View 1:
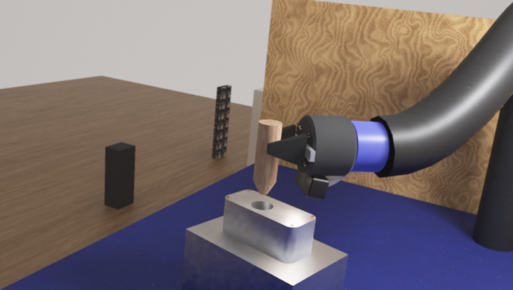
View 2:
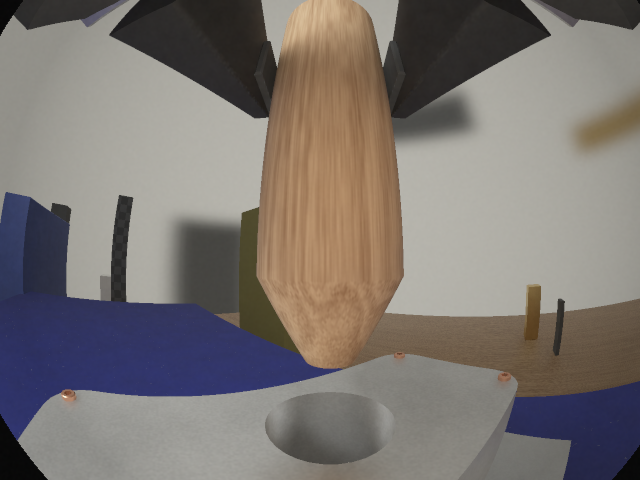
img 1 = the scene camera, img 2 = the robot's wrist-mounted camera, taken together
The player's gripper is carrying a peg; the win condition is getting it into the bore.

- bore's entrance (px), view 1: (262, 205)
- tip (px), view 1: (263, 193)
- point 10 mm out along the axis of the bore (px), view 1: (262, 198)
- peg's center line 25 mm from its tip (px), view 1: (265, 174)
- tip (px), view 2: (330, 358)
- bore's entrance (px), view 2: (330, 421)
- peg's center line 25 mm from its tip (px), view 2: (330, 235)
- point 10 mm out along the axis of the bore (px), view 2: (330, 385)
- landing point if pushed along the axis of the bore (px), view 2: (330, 421)
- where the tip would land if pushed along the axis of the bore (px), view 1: (261, 205)
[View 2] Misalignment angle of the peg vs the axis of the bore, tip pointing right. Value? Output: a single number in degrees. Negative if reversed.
0
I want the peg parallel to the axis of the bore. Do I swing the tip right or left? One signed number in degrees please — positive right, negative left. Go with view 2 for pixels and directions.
0
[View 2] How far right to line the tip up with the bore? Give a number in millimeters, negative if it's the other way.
0
